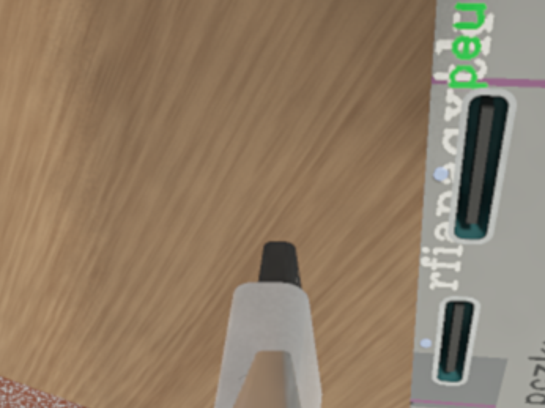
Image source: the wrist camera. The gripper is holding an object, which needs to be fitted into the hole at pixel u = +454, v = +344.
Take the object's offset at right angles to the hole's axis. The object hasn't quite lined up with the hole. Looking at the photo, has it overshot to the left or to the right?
It has overshot to the left.

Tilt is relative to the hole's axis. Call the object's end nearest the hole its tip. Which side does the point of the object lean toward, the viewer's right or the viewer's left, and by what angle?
The viewer's left, 3°

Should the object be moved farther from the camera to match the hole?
Yes

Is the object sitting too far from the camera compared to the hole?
No
